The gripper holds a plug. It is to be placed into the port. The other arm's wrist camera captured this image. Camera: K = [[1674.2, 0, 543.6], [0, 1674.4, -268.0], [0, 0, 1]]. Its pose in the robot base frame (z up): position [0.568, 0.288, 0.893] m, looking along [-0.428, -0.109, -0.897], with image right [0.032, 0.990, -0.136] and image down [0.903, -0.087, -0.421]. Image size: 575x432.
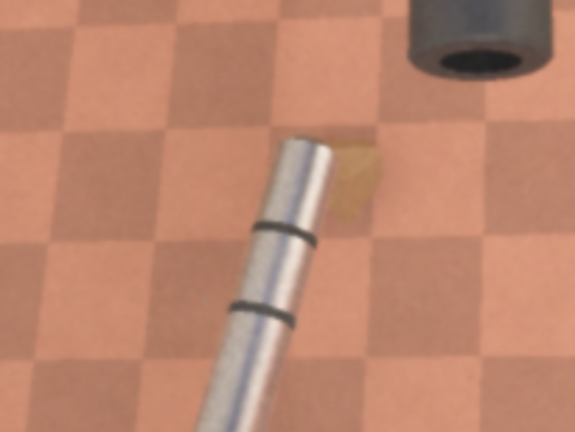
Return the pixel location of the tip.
(310,144)
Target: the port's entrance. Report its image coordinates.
(480,61)
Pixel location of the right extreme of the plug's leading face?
(332,149)
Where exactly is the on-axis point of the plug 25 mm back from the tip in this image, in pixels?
(236,409)
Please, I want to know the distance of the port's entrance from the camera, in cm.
14.5 cm
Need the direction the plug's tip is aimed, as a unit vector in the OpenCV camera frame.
[0.18, -0.79, 0.59]
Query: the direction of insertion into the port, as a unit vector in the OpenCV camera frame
[-0.03, -0.88, 0.47]
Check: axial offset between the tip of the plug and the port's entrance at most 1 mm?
Yes
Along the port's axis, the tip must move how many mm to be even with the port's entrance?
0.7 mm
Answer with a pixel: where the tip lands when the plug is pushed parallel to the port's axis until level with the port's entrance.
(310,137)
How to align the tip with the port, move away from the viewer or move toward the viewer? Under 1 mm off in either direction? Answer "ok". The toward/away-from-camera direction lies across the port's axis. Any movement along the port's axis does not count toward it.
Toward
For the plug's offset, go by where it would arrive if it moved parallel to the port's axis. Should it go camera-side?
Yes.
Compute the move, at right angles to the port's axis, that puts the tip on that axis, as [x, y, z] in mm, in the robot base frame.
[-1.0, 20.4, 20.8]
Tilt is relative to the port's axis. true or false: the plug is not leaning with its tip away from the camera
false
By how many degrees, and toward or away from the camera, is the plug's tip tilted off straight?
8 degrees, away from the camera.
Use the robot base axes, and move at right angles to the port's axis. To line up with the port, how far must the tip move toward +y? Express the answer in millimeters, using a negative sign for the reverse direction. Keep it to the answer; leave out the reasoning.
20.4
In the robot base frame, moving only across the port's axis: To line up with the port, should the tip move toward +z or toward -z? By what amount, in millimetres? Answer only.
+z, 20.8 mm
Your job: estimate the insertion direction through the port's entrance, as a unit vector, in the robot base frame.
[-1.00, 0.00, -0.05]
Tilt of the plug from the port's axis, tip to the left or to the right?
Right
